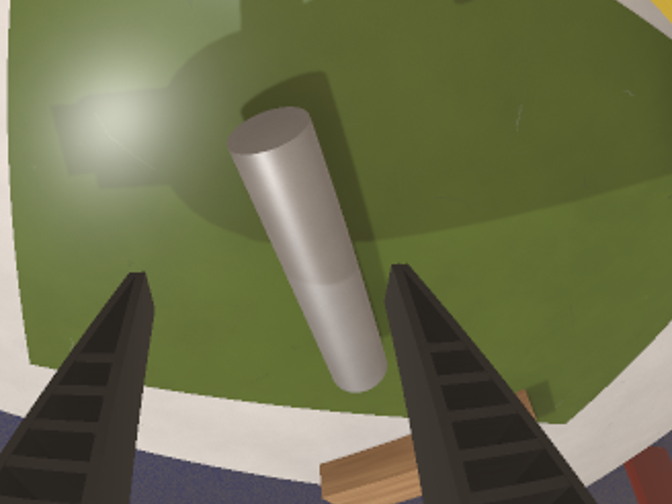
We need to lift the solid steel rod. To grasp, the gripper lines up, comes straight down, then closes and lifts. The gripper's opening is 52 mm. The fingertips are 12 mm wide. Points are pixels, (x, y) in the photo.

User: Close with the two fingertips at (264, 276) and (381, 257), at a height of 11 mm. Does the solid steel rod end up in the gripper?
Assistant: Yes
